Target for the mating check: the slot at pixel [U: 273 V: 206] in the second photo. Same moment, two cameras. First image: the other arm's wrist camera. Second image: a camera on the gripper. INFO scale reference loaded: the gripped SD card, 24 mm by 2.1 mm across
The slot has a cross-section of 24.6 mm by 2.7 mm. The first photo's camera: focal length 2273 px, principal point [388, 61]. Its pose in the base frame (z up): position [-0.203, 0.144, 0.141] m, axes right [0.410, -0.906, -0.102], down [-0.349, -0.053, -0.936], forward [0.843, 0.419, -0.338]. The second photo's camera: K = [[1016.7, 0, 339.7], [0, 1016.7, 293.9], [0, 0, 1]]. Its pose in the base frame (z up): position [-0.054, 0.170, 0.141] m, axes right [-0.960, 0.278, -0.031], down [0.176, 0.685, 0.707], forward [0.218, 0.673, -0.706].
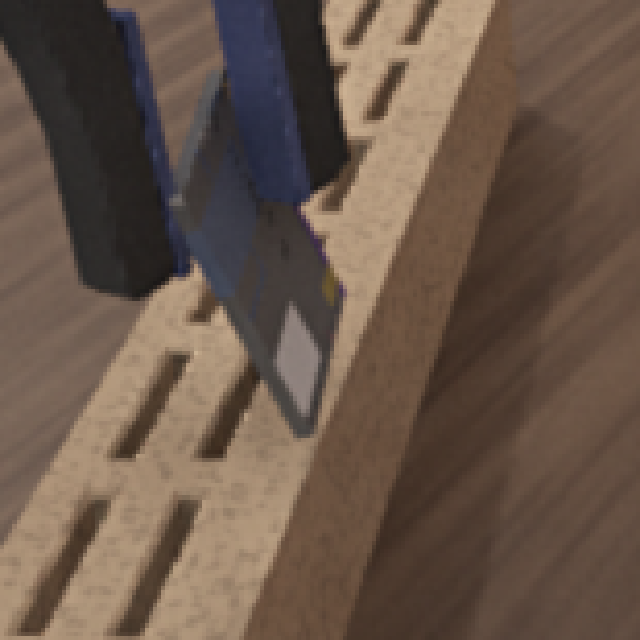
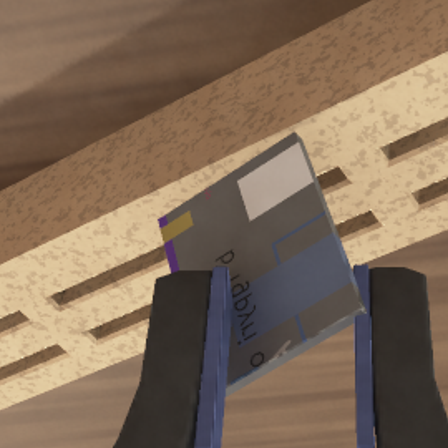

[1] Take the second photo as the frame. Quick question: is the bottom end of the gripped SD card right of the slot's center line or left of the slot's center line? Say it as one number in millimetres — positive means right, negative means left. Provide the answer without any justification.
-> -7.0

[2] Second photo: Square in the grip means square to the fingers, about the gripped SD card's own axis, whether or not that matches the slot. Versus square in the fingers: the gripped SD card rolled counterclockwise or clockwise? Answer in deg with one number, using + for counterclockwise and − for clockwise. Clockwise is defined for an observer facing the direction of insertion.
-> 29

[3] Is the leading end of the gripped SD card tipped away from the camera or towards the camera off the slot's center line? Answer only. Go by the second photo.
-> Towards

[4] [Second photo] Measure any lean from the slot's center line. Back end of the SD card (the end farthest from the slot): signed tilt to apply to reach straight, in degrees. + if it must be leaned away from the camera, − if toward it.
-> -5°

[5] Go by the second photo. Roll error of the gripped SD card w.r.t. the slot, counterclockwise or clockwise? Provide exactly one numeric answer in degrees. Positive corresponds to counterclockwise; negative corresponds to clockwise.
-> 0

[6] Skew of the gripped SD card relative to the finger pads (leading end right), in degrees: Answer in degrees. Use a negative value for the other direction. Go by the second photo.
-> -16

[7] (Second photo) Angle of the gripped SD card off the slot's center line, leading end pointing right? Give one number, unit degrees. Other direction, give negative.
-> -19

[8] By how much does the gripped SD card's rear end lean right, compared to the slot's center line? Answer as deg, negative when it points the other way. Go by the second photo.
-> 19

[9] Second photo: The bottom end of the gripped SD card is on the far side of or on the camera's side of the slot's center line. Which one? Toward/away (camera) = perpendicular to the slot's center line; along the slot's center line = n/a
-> Camera's side

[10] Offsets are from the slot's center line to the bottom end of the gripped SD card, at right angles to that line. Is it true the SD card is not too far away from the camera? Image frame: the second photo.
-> Yes
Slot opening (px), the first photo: [236, 400]
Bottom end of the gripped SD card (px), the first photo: [323, 364]
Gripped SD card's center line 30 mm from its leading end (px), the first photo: [203, 146]
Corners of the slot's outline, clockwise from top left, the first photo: [250, 348], [273, 348], [221, 458], [196, 458]
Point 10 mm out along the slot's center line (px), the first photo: [225, 318]
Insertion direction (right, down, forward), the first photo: [0.10, 0.94, 0.34]
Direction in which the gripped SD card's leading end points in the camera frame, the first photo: [0.39, 0.80, 0.45]
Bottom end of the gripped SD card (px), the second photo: [228, 179]
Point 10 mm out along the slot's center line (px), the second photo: [267, 251]
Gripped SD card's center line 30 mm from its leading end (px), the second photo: [280, 346]
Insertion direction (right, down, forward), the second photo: [0.03, -0.71, 0.71]
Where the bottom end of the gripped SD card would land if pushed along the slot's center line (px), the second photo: [231, 161]
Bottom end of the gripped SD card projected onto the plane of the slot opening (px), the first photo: [327, 397]
